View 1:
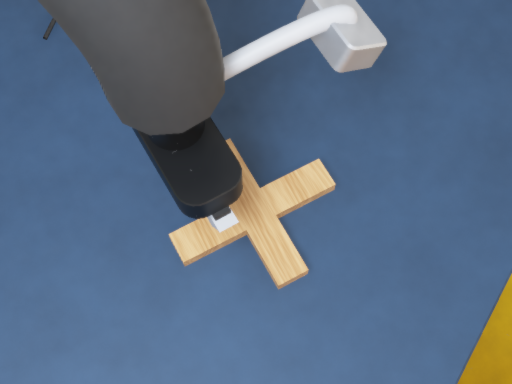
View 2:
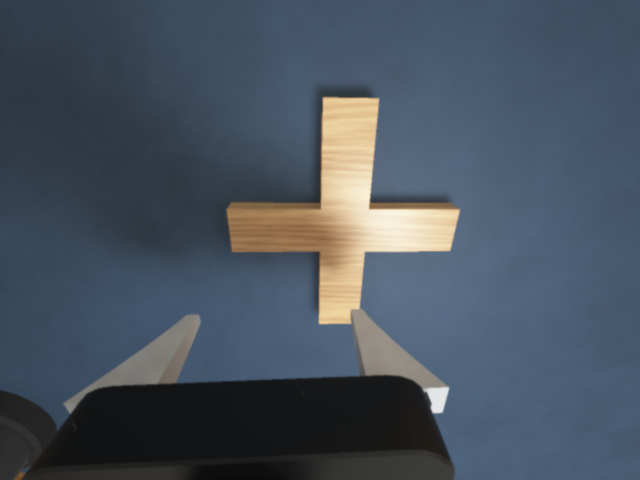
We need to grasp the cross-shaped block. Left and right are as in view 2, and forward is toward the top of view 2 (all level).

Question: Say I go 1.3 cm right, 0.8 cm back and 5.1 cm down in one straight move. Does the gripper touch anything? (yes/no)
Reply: yes
